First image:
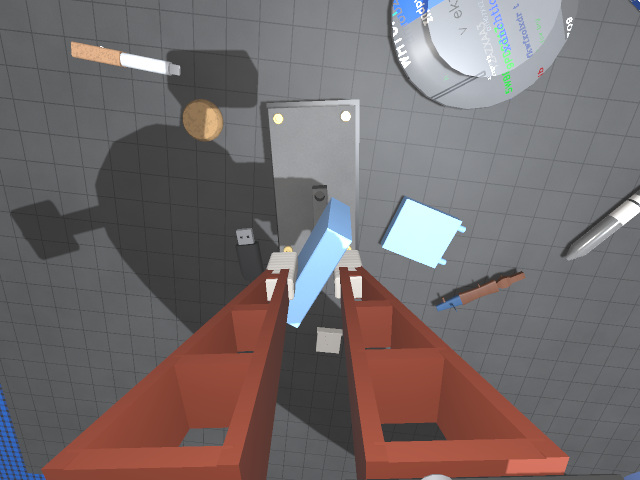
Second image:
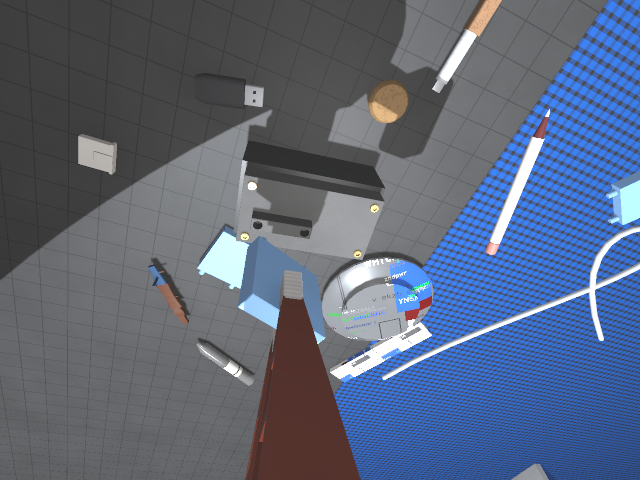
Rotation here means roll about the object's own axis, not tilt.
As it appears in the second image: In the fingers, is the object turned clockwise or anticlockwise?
clockwise
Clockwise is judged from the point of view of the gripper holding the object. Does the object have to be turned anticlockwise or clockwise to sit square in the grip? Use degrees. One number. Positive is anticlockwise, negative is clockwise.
31
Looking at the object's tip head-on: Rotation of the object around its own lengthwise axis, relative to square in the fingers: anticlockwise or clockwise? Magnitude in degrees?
anticlockwise, 31 degrees
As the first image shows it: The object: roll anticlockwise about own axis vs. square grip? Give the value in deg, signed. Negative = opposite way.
-31
